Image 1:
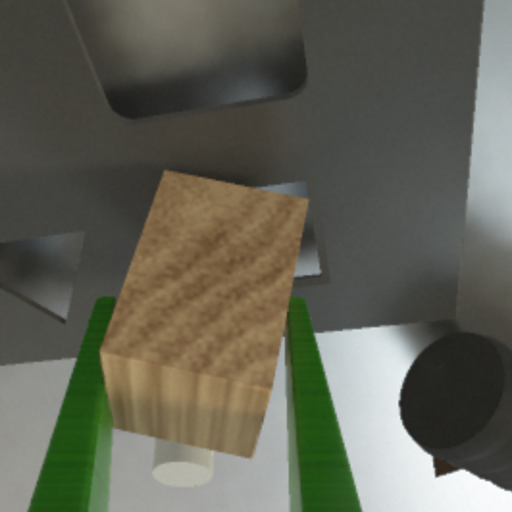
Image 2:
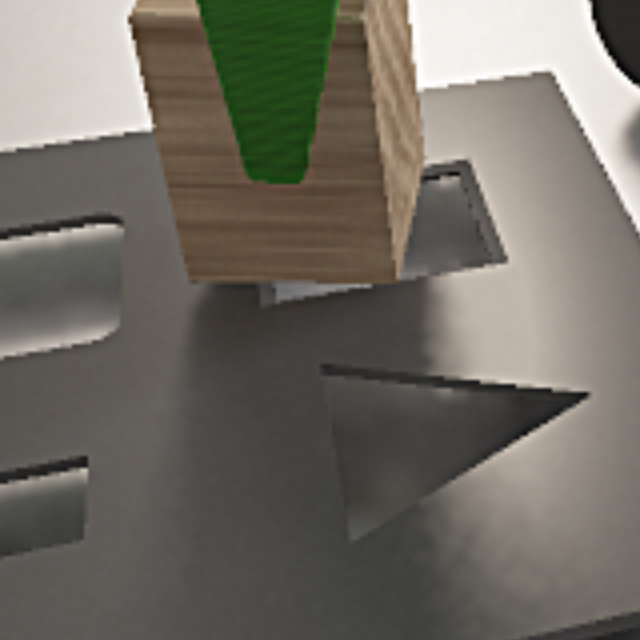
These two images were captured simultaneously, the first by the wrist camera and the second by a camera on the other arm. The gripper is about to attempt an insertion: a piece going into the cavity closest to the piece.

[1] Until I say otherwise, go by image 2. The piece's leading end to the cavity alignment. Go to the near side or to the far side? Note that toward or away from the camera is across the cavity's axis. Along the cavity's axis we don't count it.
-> far side
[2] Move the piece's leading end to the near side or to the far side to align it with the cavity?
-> far side
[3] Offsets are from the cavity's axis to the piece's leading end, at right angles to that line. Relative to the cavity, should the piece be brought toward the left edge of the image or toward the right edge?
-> It should be brought toward the right edge.
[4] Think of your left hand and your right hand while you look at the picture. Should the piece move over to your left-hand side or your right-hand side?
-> It should move over to the right-hand side.
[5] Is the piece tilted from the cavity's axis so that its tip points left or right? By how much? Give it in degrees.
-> left, 0.5°
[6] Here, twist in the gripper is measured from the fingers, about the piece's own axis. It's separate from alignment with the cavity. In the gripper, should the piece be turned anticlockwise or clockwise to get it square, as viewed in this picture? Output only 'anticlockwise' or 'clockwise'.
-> anticlockwise
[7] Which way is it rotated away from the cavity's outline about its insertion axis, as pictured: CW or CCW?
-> CW
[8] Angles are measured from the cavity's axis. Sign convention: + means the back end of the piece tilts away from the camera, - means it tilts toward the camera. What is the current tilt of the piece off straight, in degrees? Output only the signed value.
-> -10.4
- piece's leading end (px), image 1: [231, 231]
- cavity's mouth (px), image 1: [246, 243]
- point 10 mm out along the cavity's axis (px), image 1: [246, 279]
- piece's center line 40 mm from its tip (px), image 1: [185, 401]
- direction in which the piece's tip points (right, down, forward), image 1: [0.20, -0.82, 0.53]
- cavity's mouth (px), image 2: [373, 226]
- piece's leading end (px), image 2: [313, 219]
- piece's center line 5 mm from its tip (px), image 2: [308, 191]
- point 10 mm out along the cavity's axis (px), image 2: [363, 165]
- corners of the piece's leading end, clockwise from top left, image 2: [238, 159], [422, 163], [395, 284], [193, 281]
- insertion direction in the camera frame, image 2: [0.02, 0.88, 0.48]
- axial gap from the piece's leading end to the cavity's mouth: 4 mm
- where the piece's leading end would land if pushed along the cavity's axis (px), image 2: [317, 242]
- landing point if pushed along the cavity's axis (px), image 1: [231, 218]
